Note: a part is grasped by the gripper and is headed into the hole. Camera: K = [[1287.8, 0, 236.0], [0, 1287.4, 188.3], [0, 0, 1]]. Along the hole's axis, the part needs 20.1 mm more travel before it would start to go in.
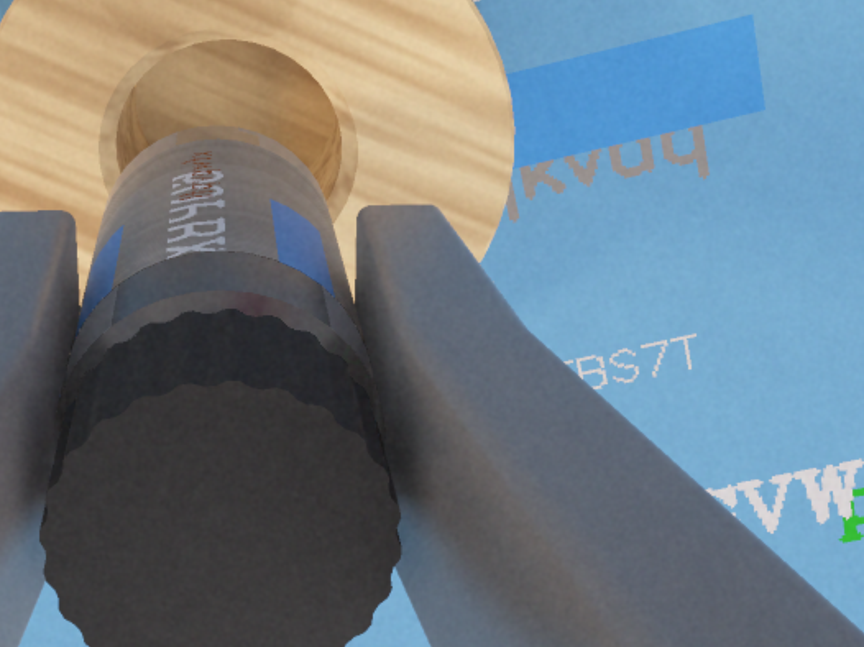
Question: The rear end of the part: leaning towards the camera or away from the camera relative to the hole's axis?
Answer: Towards
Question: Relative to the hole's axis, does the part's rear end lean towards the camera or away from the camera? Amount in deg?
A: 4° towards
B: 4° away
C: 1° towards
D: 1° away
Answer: A
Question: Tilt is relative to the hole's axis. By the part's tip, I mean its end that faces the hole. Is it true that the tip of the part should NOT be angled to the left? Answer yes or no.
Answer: yes
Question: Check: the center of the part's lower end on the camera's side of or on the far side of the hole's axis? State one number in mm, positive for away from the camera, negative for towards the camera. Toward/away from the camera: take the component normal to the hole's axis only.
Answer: 2
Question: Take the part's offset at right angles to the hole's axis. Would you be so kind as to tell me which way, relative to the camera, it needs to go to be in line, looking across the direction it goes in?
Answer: Toward the camera
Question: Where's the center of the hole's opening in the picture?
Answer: (227, 154)
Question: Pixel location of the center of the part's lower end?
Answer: (216, 230)
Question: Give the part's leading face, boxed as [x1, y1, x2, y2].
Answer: [120, 138, 312, 318]
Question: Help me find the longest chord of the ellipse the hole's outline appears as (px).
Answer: 228 px
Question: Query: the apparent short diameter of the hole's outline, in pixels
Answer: 213 px
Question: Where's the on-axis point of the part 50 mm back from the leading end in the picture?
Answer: (219, 444)
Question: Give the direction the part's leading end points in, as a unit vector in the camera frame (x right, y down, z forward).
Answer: [-0.02, -0.31, 0.95]
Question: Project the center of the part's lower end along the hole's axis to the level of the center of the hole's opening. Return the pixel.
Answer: (225, 169)
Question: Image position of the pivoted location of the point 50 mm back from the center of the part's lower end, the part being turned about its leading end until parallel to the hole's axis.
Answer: (180, 476)
